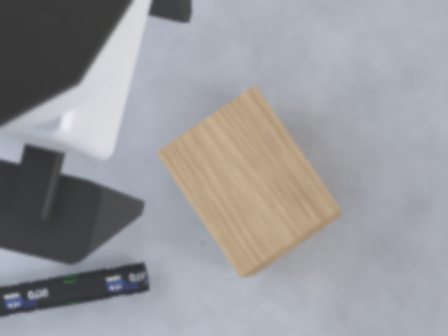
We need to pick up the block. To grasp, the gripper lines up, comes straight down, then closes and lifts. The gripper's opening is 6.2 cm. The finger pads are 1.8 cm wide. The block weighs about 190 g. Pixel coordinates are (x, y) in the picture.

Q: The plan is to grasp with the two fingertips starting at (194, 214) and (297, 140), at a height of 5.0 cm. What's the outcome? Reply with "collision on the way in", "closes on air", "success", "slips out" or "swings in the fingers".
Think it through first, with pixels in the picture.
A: Way in: clear.
The fingers overlap it by 3.2 cm from their tips.
Width at the pads: 5.6 cm
Once gripped, the pads press on it head-on.
Weight: about 190 g
Center of mass: (254, 186), 0.5 cm horizontally from the middle of where it's gripped
The pads can hold that.
Answer: success
